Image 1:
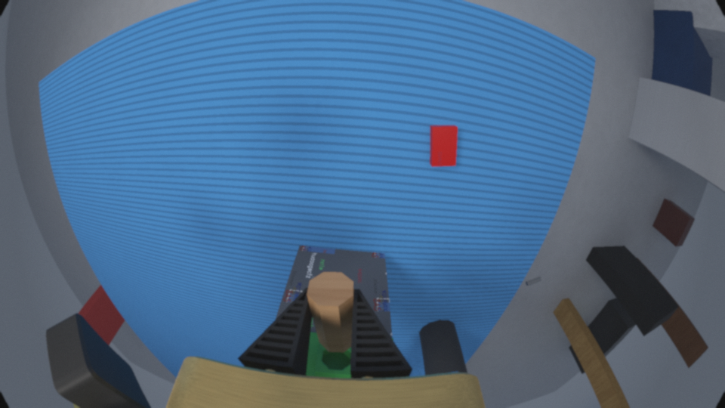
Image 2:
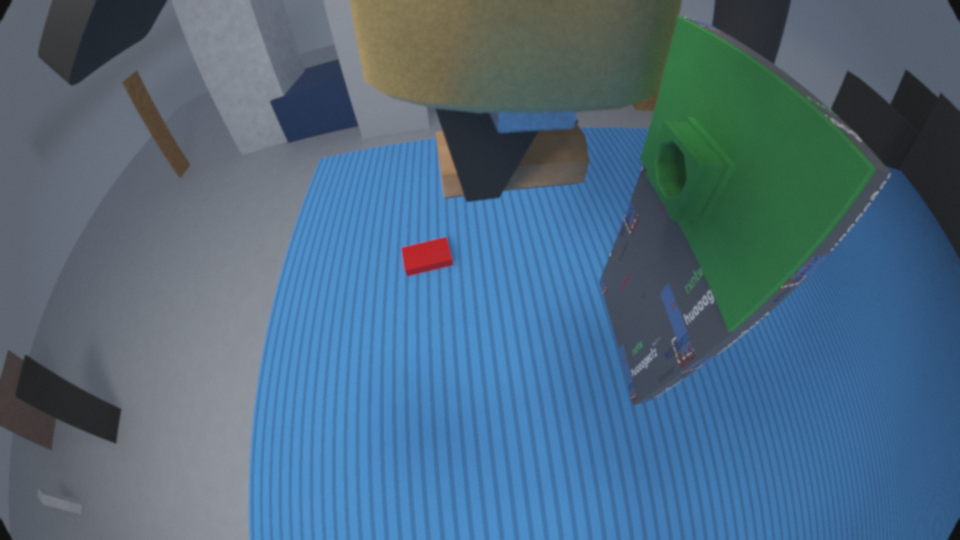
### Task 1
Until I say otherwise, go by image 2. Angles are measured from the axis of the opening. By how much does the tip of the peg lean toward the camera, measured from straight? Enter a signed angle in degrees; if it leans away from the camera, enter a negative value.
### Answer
-6°
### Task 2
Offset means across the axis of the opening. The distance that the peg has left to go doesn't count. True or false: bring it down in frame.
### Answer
True
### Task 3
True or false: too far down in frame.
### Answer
False
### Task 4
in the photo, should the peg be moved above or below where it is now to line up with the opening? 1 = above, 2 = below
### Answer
2
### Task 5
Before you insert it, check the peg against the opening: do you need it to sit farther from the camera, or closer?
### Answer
Farther
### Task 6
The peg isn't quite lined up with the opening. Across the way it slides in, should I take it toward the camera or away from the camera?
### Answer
away
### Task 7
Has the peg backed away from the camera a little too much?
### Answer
No
